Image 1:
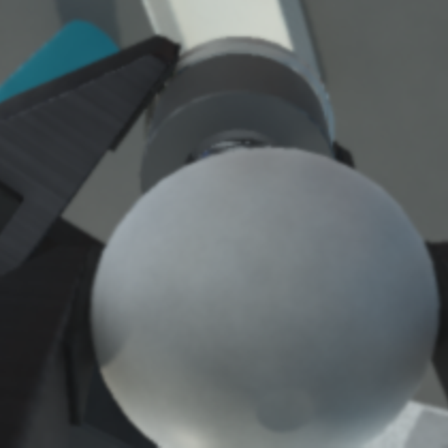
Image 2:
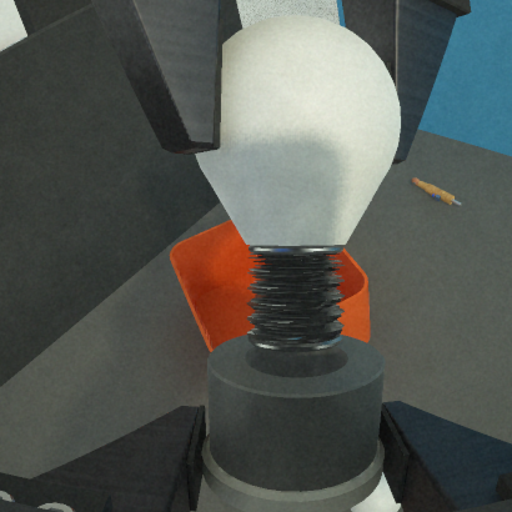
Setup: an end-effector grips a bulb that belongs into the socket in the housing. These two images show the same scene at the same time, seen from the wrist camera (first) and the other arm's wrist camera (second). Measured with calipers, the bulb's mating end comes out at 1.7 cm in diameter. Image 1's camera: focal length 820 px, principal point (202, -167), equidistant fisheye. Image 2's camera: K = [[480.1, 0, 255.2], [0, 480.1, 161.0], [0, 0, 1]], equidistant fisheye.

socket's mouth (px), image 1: (238, 181)
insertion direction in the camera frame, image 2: [0.00, 1.00, -0.02]

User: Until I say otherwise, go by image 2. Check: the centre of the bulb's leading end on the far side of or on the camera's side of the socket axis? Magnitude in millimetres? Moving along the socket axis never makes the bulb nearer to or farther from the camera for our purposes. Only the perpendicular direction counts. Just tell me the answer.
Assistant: far side, 0.3 mm
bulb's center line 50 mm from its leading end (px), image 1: (276, 368)
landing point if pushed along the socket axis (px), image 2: (295, 356)

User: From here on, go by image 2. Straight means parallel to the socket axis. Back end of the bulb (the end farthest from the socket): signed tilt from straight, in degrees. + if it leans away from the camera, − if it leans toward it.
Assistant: 8°

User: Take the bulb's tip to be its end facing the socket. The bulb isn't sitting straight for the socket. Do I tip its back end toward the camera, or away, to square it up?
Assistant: Toward
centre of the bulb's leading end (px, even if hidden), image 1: (238, 187)
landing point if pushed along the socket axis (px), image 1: (238, 179)
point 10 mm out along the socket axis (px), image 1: (238, 212)
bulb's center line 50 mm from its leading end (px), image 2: (294, 61)
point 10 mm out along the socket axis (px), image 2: (297, 302)
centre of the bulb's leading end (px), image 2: (295, 341)
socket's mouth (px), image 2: (296, 356)
